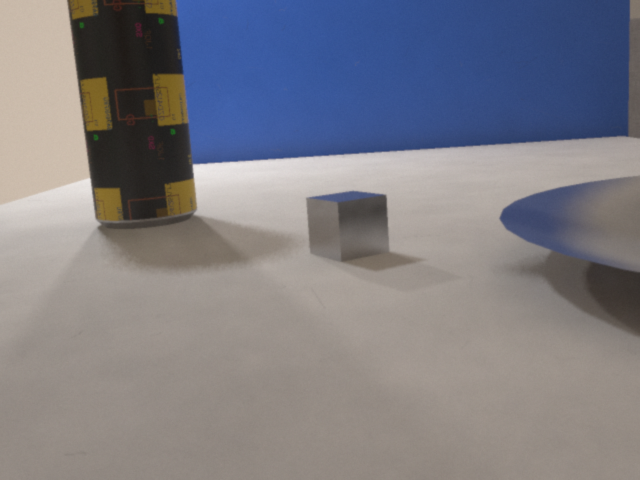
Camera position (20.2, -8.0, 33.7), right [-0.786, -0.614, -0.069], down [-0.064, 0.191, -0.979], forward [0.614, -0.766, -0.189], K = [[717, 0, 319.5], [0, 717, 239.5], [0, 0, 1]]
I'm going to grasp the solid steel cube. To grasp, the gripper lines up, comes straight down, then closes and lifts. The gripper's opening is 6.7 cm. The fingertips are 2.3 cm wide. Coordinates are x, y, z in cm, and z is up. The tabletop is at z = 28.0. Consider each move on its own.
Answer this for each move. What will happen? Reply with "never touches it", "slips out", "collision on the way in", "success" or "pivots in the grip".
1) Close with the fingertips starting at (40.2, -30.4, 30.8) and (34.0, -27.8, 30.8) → never touches it
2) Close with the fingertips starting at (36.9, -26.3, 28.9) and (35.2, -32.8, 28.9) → success
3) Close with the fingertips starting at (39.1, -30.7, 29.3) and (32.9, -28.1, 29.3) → success
